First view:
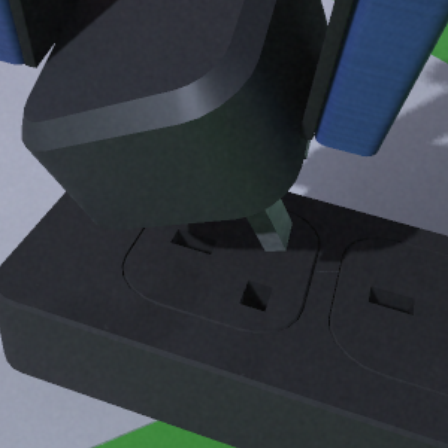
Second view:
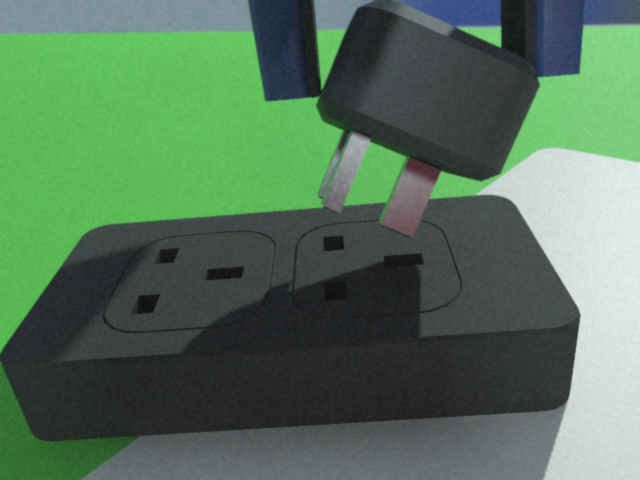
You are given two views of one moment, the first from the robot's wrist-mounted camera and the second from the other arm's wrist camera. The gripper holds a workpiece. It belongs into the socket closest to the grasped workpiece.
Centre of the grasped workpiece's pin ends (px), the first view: (245, 197)
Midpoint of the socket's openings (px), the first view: (226, 251)
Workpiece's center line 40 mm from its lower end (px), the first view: (151, 23)
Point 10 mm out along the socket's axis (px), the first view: (234, 213)
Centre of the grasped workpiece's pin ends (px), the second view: (364, 219)
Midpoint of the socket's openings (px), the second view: (372, 262)
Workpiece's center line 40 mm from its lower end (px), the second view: (434, 53)
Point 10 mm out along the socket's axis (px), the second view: (370, 226)
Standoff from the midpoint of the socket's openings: 13.0 mm
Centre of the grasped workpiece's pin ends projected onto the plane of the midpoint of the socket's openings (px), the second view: (367, 267)
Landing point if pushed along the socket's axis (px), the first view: (234, 247)

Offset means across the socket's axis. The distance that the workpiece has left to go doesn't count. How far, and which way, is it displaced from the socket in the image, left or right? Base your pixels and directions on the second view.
1.3 mm left

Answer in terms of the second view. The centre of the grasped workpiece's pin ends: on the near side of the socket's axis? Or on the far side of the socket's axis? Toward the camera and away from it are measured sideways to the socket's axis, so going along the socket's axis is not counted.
Near side

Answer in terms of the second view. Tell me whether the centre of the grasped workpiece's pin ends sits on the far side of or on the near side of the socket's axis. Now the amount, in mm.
Near side, 2.1 mm

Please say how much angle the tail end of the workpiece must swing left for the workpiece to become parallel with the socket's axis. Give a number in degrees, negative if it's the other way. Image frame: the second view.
+26

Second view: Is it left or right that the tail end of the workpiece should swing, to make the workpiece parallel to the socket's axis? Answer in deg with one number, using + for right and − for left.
-26

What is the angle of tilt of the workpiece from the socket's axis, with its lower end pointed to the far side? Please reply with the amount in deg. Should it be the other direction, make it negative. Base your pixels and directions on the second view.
-23

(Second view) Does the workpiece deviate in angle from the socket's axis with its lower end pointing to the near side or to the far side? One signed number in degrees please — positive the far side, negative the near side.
-23

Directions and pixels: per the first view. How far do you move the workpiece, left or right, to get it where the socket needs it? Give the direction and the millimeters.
1.6 mm left

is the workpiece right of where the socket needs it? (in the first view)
yes
